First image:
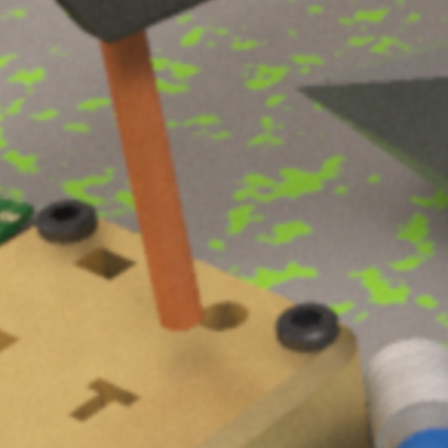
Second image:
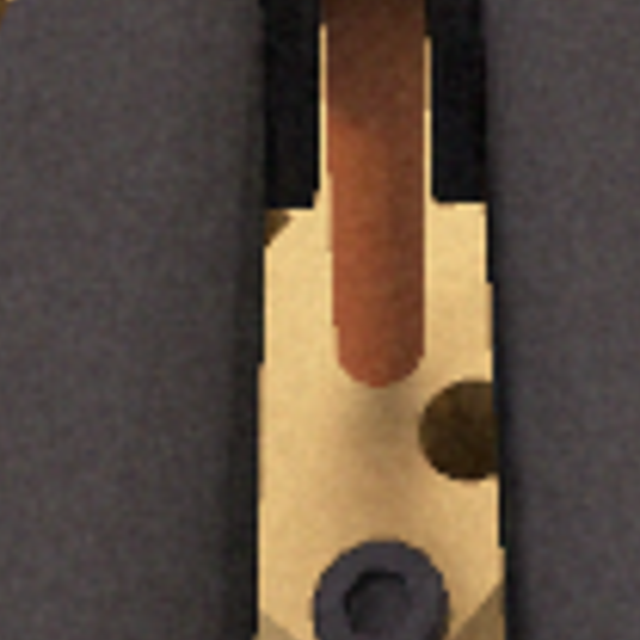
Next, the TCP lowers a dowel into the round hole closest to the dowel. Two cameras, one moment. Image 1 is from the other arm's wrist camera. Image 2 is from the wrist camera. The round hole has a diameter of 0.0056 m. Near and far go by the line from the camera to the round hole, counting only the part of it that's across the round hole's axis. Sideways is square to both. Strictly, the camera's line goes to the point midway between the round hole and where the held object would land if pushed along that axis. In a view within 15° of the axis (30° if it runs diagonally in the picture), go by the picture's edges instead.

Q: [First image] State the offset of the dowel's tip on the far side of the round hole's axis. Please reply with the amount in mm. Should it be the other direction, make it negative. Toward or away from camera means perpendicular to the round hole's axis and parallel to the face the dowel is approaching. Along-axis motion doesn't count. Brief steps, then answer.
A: The first image: tip at (182, 322), round hole at (223, 316)
The second image: tip at (380, 347), round hole at (471, 429)
Let g be the gap along the axis, d the offset away from the first image's camera, and s the offset to the right in the first image
s ≈ -4.3 mm
In the first image it looks 0.0 mm out along the axis: 0.82 g + 0.58 d + 0.01 s = 0.0
In the second image it looks -3.1 mm across the axis (right is positive): 0.99 d - 0.15 s = -3.1
Solving: g = 2.7 mm, d = -3.8 mm
Answer: -3.8

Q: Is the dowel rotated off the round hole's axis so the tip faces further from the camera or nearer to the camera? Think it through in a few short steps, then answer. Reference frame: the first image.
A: If it were straight, the dowel would be seen about 55° from end-on
It's seen about 63° from end-on
Its upper end leans 63 - 55 = 8° further from the camera, so its tip points nearer to the camera
Answer: nearer
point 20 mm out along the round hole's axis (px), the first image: (196, 162)
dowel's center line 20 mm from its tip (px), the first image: (147, 153)
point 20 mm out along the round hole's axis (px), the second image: (419, 276)
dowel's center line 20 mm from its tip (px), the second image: (376, 168)
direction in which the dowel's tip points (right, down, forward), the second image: [-0.04, 0.62, 0.78]
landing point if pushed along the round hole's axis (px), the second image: (387, 366)
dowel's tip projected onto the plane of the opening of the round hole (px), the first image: (186, 342)
